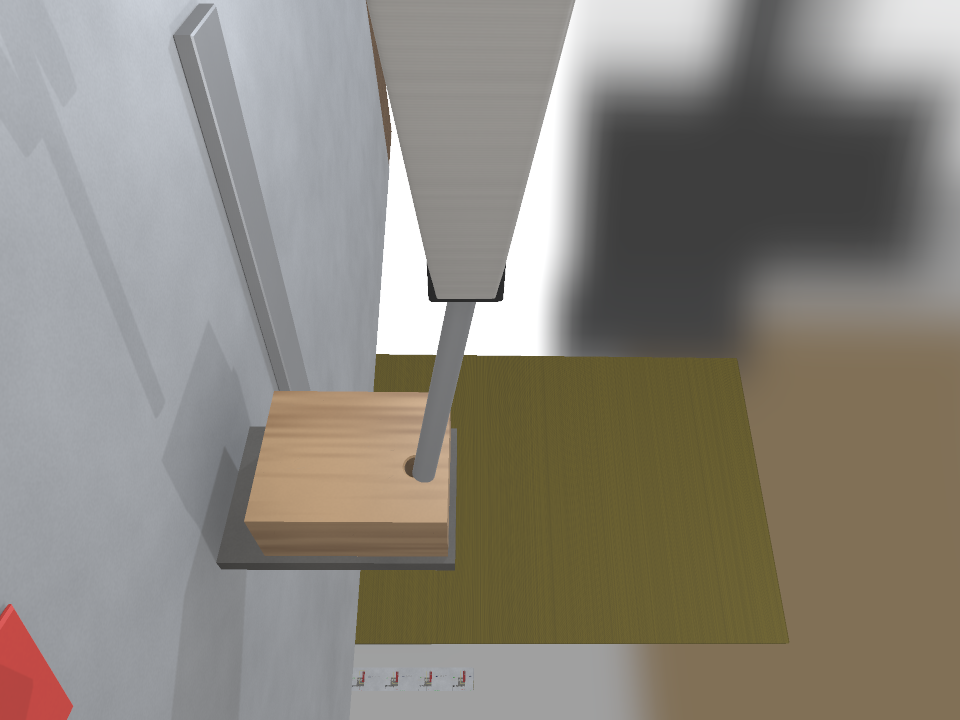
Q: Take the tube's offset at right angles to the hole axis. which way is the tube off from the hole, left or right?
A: right

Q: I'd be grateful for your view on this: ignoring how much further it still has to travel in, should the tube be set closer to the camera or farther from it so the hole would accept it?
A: farther

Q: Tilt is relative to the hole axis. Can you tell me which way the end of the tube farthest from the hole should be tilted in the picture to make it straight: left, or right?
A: Left

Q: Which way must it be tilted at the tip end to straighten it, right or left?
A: right

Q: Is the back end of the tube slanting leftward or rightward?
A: It slants rightward.

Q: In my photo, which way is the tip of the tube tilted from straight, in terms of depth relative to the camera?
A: Toward the camera

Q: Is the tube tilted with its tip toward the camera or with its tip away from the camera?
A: It's tilted 11° with its tip toward the camera.

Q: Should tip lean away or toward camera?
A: away
